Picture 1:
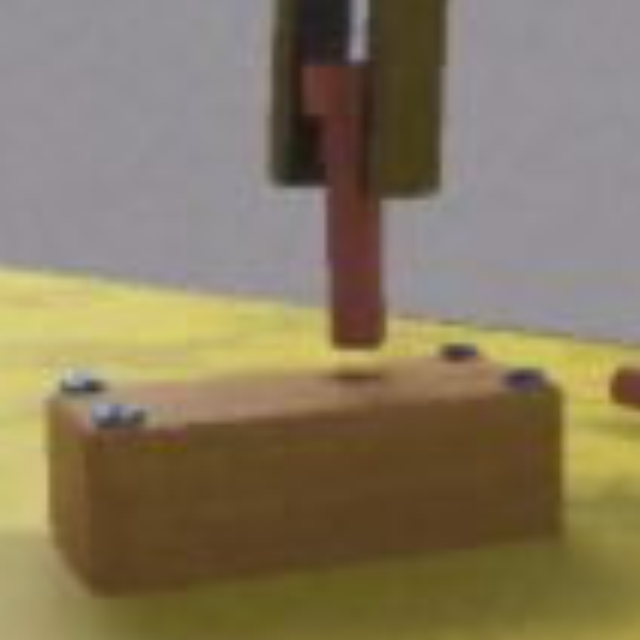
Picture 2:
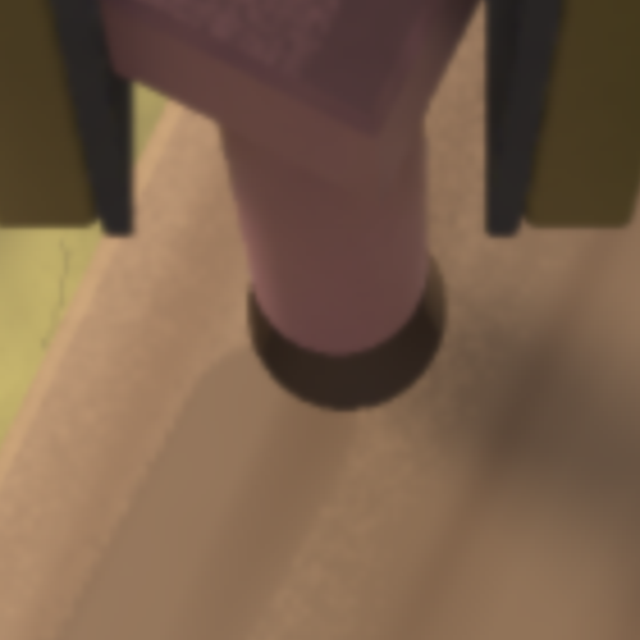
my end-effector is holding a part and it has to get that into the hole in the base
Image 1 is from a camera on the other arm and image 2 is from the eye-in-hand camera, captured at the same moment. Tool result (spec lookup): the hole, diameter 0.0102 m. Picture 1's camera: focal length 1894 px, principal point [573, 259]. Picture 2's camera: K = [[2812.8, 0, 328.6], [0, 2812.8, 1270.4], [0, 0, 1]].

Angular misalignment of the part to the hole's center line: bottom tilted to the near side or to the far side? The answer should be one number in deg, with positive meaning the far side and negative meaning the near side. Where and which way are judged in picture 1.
0

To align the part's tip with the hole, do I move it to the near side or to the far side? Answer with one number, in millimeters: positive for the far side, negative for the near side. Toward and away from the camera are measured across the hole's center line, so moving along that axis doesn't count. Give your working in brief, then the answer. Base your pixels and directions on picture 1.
Picture 1: bottom at [358, 347], hole at [356, 376]
Picture 2: bottom at [339, 269], hole at [346, 309]
Let g be the gap along the axis, d the offset away from picture 1's camera, and s the offset to the right in picture 1
s ≈ 0.3 mm
In picture 1 it looks 4.5 mm out along the axis: 0.98 g + 0.18 d = 4.5
In picture 2 it looks 1.9 mm out along the axis: 0.27 g + 0.75 d + 0.6 s = 1.9
Solving: g = 4.5 mm, d = 0.7 mm
So: -0.7

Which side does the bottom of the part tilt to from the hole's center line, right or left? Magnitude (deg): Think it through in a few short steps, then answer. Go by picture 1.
Bottom at [358, 347]
30 mm back along its center line: [352, 152]
If it were straight, that would be at [352, 152]
The difference has a component of 0.0 px right
At about 6.61 px/mm, that's 0.0 / 6.61 = 0.0 mm
Its top leans asin(0.0 / 30) = 0° that way
So: 0°
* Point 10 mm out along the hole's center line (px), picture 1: [354, 312]
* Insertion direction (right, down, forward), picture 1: [0.01, 0.99, 0.12]
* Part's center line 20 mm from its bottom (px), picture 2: [323, 128]
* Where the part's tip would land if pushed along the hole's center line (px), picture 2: [342, 294]
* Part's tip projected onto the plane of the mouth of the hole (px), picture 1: [358, 375]
